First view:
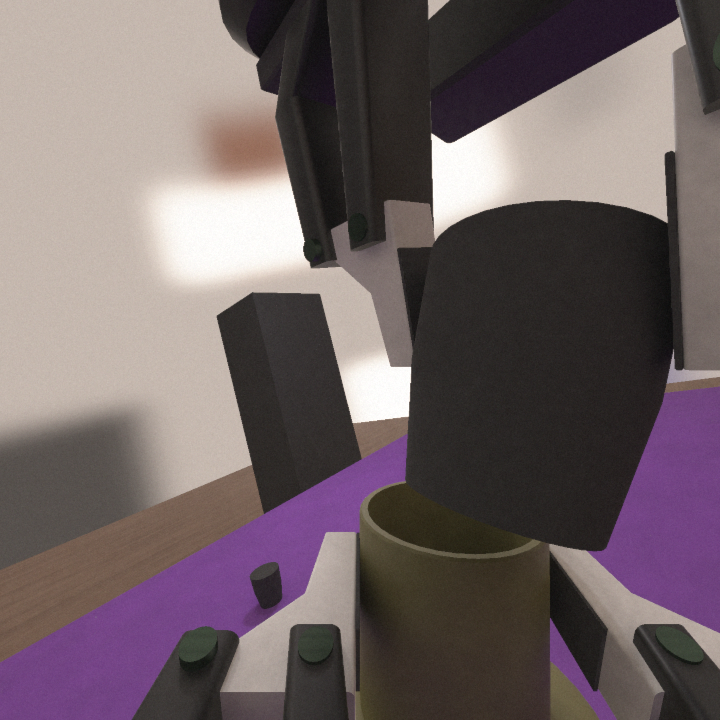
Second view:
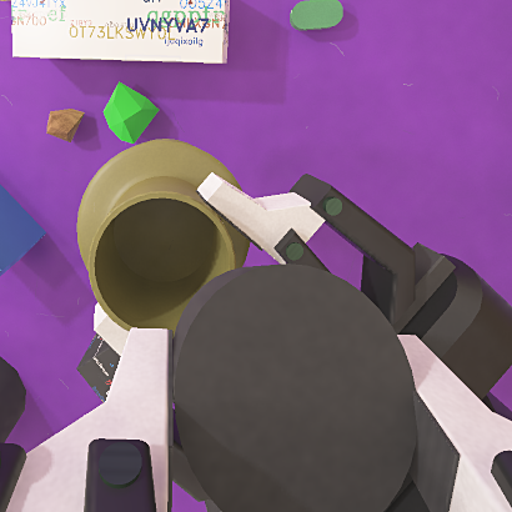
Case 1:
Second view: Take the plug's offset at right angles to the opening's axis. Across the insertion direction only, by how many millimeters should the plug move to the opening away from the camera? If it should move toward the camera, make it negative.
-15.4 mm

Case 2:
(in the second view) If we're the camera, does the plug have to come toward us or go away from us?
toward us

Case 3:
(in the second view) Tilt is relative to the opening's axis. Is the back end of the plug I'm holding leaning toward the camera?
Yes.

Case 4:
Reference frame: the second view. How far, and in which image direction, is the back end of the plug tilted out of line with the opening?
7° to the right

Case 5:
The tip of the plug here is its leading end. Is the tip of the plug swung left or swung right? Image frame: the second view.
It's swung left.

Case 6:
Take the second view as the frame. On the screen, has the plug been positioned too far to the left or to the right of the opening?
It has been positioned too far to the right.

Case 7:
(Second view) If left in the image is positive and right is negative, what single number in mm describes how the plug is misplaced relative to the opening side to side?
-13.9 mm
